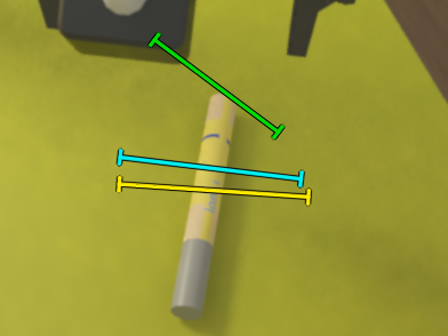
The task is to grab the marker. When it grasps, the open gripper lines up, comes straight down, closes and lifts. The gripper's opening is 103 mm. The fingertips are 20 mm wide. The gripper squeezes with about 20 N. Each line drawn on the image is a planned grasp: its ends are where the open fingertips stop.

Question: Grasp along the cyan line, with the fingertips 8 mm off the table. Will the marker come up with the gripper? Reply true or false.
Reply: true
